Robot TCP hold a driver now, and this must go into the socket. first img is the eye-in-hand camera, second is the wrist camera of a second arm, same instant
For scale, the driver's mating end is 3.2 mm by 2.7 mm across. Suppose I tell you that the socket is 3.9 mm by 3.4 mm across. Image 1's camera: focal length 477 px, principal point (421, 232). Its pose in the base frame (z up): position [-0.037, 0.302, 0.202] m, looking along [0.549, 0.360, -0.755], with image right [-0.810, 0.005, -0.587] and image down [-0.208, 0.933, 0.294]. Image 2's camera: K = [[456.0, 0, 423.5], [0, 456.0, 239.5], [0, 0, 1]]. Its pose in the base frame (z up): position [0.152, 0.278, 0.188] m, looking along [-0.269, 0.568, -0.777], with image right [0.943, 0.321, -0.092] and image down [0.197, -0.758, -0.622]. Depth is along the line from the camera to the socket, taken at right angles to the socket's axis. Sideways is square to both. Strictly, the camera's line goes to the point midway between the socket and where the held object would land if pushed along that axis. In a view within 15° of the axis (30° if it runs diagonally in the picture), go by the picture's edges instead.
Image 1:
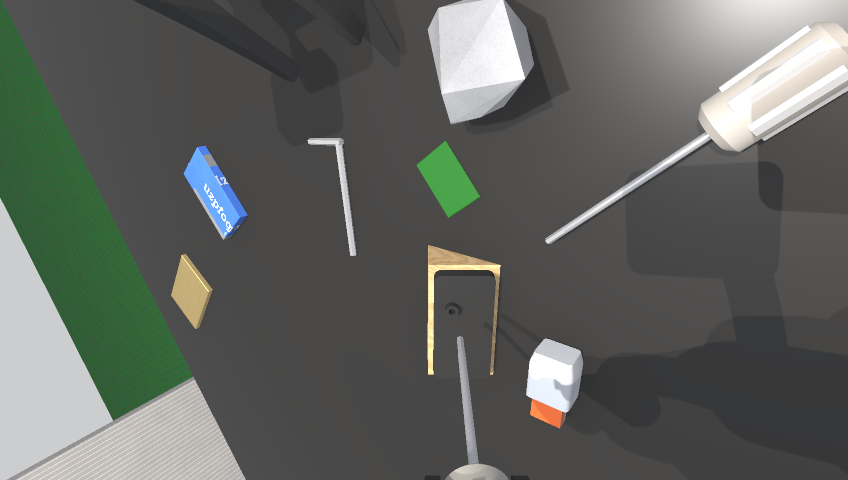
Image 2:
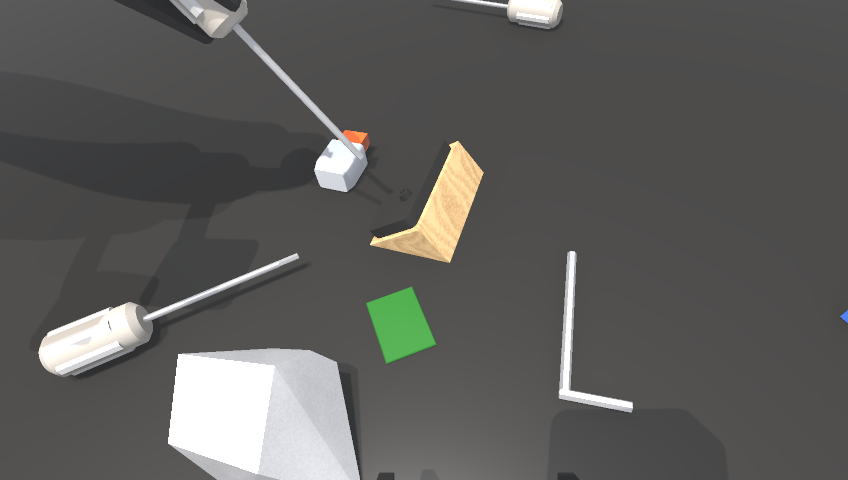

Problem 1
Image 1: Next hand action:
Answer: Move the driver 2.3 mm left and 2.0 mm farther from the camera. Then push it straight in.

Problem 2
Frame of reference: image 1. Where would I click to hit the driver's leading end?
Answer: (459, 338)

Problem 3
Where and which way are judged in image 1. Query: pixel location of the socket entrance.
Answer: (452, 311)

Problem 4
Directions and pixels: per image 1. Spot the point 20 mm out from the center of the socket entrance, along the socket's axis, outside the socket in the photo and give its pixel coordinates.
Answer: (454, 334)

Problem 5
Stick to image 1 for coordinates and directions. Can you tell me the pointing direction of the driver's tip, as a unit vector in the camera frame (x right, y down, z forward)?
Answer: [0.01, -0.37, 0.93]

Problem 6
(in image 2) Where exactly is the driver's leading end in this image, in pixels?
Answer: (361, 158)

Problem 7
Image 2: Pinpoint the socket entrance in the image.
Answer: (402, 191)

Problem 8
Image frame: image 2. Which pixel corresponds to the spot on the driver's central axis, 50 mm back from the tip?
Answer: (282, 75)

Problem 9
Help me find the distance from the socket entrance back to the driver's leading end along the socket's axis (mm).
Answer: 27.2 mm

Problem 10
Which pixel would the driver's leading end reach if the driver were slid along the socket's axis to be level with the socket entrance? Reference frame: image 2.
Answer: (398, 195)

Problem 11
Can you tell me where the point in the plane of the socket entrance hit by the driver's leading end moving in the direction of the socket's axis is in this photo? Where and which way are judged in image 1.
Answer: (456, 307)
